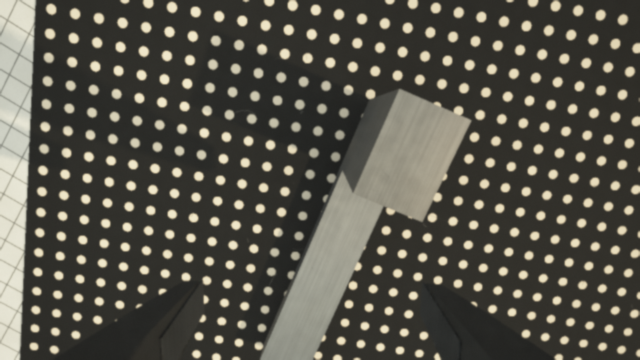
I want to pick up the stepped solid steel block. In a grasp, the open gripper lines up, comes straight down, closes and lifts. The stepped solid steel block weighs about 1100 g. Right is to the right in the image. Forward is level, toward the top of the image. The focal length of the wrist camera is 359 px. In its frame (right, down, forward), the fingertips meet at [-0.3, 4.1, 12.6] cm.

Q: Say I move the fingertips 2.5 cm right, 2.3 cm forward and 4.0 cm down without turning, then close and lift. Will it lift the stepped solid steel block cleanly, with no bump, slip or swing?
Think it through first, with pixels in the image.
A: Open fingertips: [284, 203] and [453, 205]
Their height above the table: 4.6 cm
Way in: clear.
The fingers overlap it by 2.8 cm from their tips.
They meet a corner or a slope.
That's too steep for friction to hold.
Answer: No

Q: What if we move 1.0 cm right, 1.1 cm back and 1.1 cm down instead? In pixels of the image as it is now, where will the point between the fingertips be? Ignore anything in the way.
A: [338, 308]

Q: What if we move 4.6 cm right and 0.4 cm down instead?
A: [441, 291]

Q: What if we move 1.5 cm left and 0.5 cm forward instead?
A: [268, 283]

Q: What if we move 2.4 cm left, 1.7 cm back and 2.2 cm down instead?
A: [255, 308]

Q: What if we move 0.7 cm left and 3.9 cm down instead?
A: [297, 255]

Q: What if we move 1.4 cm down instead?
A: [313, 279]

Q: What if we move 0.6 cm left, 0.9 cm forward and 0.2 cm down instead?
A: [295, 271]
